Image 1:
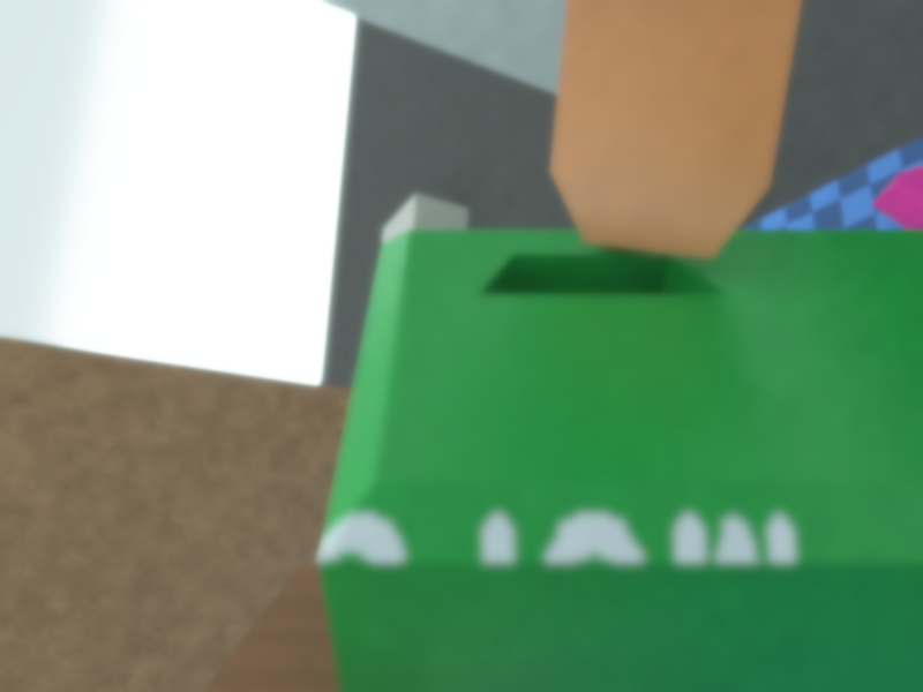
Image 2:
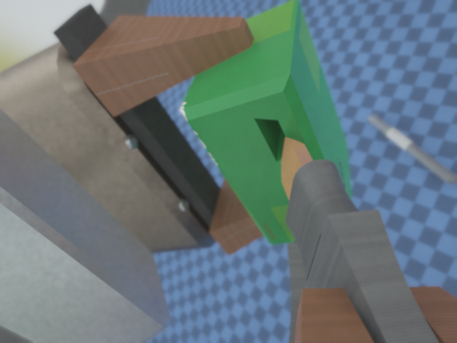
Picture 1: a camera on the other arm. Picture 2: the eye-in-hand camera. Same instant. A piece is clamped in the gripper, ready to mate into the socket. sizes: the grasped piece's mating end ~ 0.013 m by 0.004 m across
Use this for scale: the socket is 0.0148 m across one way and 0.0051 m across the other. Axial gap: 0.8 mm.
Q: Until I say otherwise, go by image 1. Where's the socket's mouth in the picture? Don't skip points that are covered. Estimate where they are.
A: (597, 273)
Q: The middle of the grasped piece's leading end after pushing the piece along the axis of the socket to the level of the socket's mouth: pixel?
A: (648, 259)
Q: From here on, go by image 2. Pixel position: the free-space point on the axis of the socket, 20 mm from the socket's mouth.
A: (267, 201)
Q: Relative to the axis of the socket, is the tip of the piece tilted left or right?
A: left
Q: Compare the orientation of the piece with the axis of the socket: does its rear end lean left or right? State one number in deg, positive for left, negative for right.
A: -19.1
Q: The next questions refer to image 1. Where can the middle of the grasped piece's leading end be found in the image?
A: (650, 248)
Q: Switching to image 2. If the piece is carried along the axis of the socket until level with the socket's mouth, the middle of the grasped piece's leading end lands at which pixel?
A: (288, 147)
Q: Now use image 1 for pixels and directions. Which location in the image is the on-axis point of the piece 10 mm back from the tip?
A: (672, 82)
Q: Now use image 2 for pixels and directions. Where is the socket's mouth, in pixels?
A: (275, 138)
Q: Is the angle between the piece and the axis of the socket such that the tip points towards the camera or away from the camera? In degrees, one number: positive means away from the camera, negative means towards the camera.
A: 4.9
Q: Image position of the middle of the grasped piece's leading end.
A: (287, 149)
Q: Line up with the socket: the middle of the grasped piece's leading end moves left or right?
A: left
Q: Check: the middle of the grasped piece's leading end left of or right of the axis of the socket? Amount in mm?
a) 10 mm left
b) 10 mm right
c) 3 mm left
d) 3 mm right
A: d
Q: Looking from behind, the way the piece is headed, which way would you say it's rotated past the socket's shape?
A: Clockwise.
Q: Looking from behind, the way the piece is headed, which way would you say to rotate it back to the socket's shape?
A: Counterclockwise.
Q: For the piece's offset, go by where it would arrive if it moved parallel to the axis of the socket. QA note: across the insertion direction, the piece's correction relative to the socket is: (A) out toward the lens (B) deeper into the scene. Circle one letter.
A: A
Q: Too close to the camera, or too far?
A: Too far.
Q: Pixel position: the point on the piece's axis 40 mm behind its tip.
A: (356, 298)
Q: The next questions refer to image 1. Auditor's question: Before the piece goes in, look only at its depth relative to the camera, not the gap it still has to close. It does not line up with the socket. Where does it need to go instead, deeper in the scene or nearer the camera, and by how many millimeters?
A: Nearer the camera, 3 mm
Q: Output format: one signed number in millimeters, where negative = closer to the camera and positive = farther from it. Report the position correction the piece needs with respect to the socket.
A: -3
